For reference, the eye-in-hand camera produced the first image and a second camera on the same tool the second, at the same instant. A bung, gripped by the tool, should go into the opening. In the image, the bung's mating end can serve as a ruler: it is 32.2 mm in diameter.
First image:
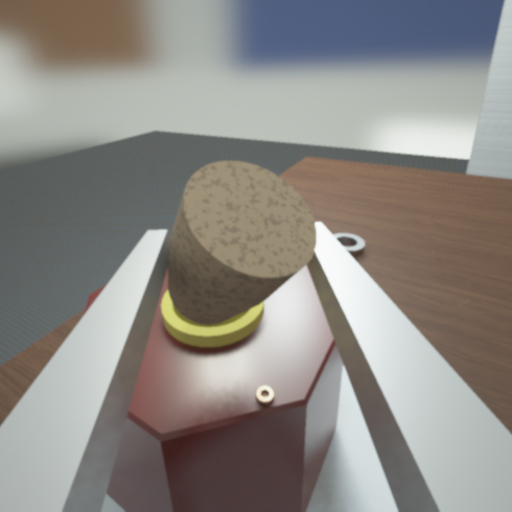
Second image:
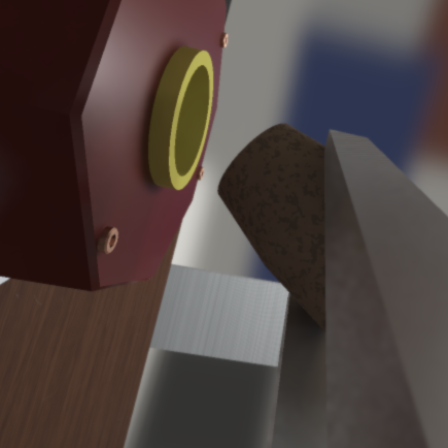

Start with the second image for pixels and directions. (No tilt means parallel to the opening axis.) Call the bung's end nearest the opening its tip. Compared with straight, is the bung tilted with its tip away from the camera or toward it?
It's tilted with its tip away from the camera.
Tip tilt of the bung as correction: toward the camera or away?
As correction, the tip should be tilted 18° toward the camera.
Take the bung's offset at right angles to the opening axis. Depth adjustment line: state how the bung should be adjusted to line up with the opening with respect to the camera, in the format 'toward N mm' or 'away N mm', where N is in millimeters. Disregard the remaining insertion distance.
away 20 mm
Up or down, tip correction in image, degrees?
Down 29°
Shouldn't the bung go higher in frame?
Yes
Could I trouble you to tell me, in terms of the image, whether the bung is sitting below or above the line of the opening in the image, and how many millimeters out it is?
Below, 7 mm
